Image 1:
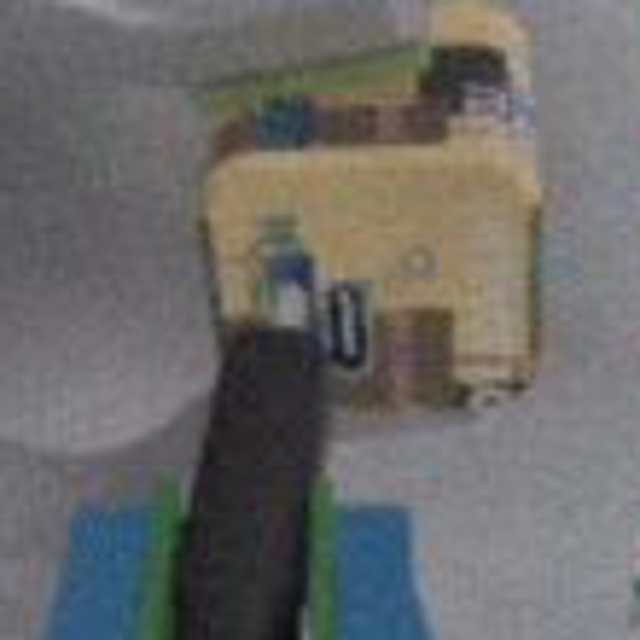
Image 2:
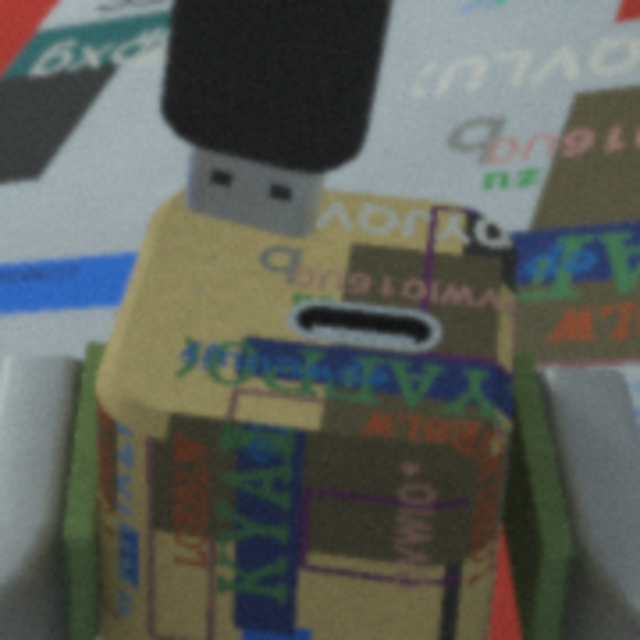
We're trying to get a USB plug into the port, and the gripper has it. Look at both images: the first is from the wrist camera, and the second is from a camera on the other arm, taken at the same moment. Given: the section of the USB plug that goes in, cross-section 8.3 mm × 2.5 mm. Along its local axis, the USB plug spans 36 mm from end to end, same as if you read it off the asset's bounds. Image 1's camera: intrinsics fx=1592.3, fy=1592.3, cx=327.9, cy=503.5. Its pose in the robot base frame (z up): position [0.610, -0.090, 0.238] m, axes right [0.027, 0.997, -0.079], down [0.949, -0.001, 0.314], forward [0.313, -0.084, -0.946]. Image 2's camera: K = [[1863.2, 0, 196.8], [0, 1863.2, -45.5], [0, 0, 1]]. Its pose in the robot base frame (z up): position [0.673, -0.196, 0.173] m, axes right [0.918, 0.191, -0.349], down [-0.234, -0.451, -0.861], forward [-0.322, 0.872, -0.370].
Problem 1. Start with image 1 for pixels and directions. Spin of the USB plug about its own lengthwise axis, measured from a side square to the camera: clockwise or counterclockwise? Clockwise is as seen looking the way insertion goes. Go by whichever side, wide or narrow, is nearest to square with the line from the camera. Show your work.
Across its tip, its midline runs from (272, 323) to (304, 325)
Square to the camera, that would run from (272, 321) to (304, 327)
So it's rolled about 8° counterclockwise
So: Counterclockwise
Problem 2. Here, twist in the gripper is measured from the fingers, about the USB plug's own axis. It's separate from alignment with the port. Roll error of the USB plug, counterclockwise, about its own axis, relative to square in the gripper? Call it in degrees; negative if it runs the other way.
-1
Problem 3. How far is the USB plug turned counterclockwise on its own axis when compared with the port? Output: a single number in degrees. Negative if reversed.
-5
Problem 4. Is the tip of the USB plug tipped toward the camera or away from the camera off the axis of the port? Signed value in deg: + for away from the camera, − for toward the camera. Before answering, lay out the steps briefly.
Tip at (288, 324)
30 mm back along its center line: (236, 620)
If it were straight, that would be at (256, 585)
The difference has a component of 38.8 px away from the camera
At about 11.38 px/mm, that's 38.8 / 11.38 = 3.4 mm
Its rear end leans asin(3.4 / 30) = 7° that way, so its tip points toward the camera
So: -7
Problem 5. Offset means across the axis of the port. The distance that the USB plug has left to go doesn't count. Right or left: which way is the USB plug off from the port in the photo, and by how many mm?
Left, 4.8 mm
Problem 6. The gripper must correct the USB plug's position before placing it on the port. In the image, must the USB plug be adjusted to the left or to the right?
To the right
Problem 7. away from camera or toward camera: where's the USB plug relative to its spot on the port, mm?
toward camera, 6.5 mm
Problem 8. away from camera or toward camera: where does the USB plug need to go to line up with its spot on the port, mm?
away from camera, 6.5 mm
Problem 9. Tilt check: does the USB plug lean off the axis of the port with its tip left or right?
Right
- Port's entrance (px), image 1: (347, 328)
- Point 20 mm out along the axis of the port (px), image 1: (337, 474)
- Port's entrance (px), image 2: (363, 325)
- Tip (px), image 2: (249, 216)
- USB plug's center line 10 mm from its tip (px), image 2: (269, 82)
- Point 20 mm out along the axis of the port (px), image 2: (380, 56)
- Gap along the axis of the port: 10.1 mm
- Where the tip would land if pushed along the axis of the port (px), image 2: (245, 348)
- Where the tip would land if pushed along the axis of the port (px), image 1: (296, 257)
